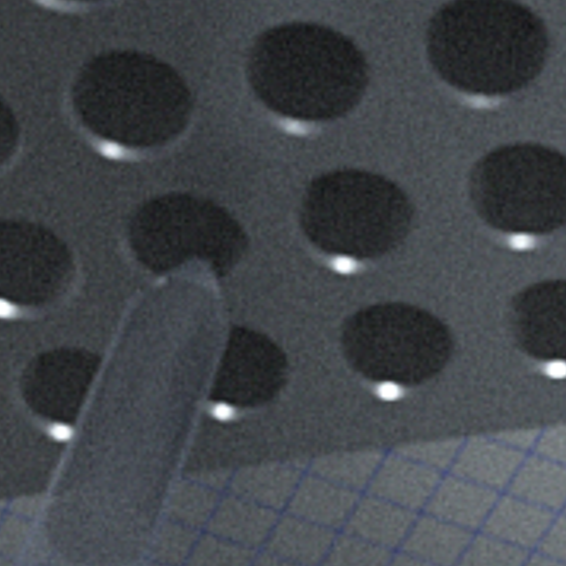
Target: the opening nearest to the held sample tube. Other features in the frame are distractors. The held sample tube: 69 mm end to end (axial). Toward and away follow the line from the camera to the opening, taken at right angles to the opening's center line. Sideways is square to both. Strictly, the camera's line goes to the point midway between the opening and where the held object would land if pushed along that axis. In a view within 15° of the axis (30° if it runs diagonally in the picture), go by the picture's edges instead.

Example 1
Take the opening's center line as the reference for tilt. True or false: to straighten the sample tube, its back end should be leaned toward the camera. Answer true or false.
false
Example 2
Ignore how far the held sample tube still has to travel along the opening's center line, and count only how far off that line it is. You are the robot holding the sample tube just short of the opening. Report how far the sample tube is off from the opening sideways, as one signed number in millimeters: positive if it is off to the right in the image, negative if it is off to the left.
+2.1 mm
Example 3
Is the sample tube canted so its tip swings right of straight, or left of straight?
Right
